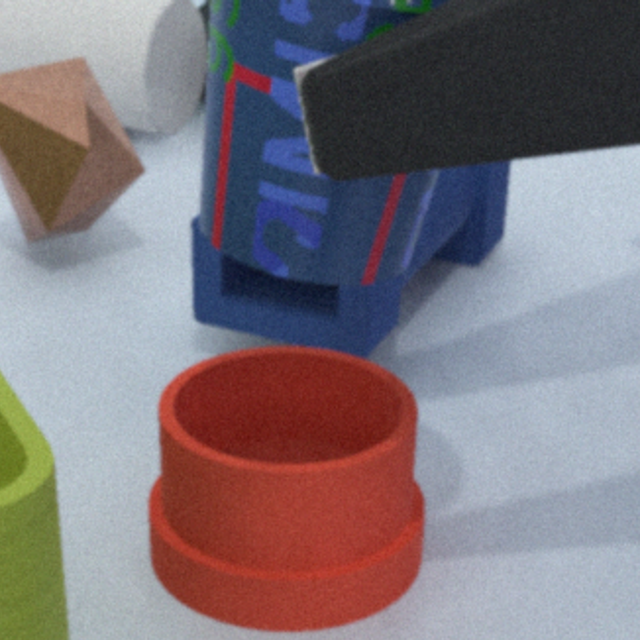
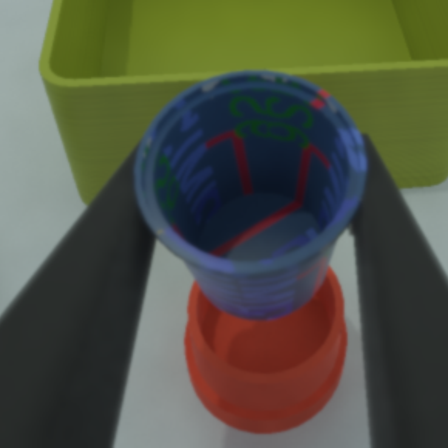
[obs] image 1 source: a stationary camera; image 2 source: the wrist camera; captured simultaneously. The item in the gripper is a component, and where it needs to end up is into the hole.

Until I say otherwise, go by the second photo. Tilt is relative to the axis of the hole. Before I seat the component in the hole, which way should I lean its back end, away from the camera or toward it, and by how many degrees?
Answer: Away from the camera, by 8.8 degrees.
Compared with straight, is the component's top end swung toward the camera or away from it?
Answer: The top end is swung toward the camera.
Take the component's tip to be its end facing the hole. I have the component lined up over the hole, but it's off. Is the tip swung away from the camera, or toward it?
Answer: Away from the camera.
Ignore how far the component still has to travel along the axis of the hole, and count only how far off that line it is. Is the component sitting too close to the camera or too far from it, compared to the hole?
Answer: Too close
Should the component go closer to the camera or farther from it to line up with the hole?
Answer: Farther
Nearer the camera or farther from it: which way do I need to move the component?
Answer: Farther from it.
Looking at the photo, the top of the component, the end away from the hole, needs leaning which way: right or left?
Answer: right
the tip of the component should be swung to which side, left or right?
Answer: left
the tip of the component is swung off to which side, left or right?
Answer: right
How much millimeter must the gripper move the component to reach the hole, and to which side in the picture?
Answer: 1 mm to the right
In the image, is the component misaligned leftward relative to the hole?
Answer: Yes
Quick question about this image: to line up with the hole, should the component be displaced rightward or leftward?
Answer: It should be displaced rightward.
